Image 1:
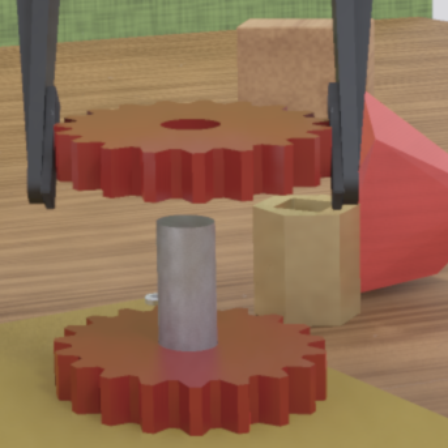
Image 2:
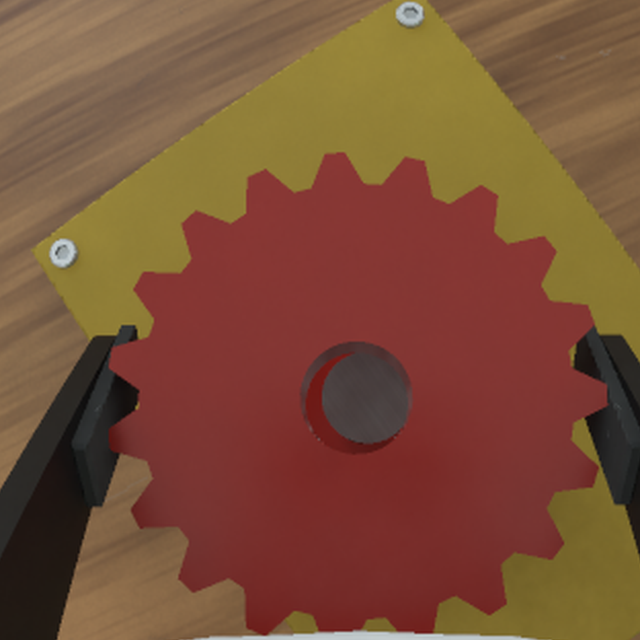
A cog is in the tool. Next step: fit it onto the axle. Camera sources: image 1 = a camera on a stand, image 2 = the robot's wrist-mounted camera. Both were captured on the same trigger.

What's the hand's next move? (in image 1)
Shift the cog 1.5 mm left and 1.3 mm towards the camera. Then push it straight on.
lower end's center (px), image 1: (191, 170)
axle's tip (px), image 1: (185, 221)
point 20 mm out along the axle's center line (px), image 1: (183, 131)
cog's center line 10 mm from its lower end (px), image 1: (190, 126)
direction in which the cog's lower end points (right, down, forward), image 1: [0.04, 0.99, 0.15]
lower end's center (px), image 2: (356, 403)
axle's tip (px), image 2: (367, 397)
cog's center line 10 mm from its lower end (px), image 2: (356, 397)
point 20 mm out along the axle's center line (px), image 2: (369, 388)
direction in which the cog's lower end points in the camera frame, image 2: [-0.01, 0.10, 0.99]
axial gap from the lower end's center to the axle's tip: 11.0 mm
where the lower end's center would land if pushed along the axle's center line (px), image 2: (357, 407)
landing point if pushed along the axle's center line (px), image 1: (192, 219)

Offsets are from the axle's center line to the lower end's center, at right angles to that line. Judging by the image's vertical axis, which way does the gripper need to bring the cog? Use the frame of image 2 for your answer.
Up

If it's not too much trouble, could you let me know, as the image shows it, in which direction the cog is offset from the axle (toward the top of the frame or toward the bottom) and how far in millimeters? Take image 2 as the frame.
Toward the bottom of the frame, 1.4 mm
